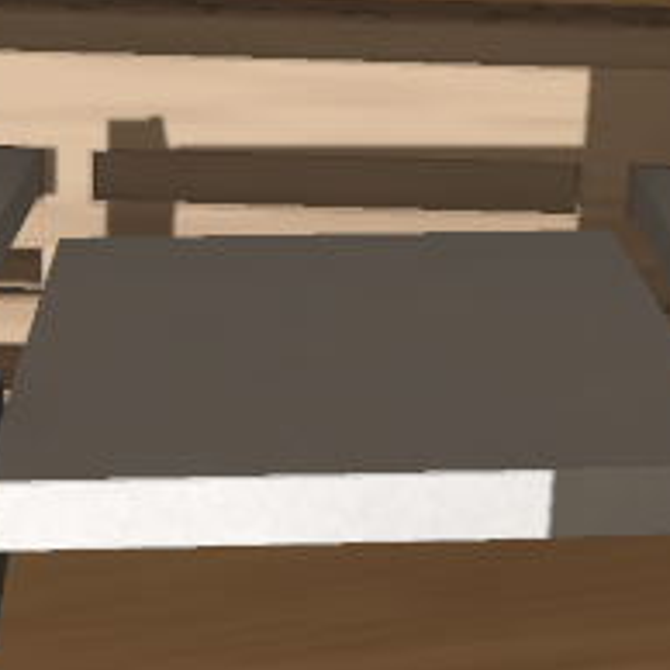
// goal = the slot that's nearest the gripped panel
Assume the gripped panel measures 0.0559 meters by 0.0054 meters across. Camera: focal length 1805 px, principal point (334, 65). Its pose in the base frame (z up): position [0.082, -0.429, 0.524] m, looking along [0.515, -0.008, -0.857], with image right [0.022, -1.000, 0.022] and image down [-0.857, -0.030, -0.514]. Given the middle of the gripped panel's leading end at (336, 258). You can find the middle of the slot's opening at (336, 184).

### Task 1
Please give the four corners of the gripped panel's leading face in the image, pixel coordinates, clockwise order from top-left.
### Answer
(59, 237), (610, 228), (608, 278), (60, 287)
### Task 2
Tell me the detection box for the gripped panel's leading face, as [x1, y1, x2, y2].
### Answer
[59, 228, 610, 287]
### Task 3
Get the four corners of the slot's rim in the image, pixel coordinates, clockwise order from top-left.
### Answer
(92, 152), (580, 167), (577, 215), (92, 201)
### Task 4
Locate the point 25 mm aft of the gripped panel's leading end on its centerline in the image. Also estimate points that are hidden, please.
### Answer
(350, 350)
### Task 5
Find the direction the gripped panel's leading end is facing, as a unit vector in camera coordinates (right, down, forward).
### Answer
[-0.05, -0.22, 0.97]
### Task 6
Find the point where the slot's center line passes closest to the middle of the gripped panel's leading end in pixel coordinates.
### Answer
(336, 258)
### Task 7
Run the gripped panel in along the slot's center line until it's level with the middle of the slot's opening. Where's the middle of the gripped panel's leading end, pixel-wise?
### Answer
(336, 184)
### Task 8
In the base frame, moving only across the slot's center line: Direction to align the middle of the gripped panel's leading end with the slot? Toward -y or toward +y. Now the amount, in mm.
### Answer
0.0 mm
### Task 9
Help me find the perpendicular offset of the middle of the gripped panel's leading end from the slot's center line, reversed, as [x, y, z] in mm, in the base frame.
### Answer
[0.0, 0.0, 0.0]
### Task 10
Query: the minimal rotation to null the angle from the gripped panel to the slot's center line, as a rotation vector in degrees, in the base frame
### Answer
[-2, 0, -2]
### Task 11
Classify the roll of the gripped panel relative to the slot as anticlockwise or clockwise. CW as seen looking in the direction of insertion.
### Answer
Anticlockwise
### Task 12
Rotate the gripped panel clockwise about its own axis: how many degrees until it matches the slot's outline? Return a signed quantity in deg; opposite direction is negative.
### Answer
2
